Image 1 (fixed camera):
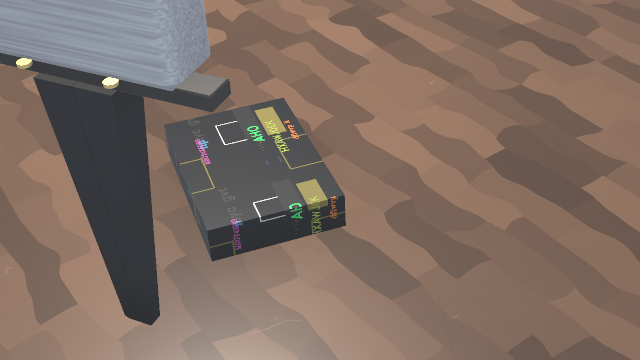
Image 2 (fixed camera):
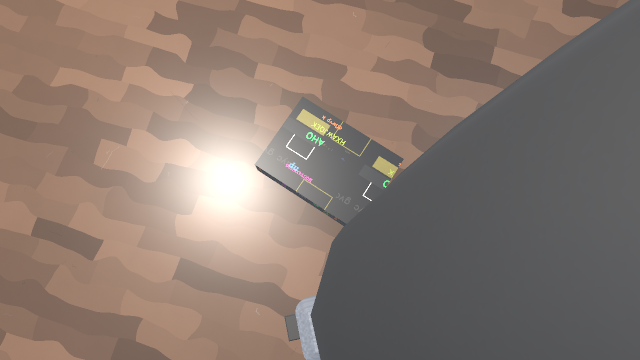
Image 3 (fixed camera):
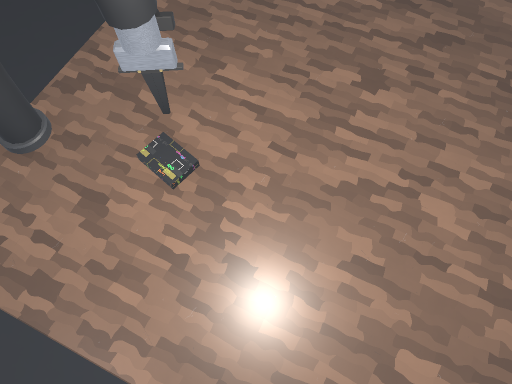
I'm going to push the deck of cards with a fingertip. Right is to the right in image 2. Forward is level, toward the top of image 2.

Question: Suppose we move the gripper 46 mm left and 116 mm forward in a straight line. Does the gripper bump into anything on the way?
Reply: Yes
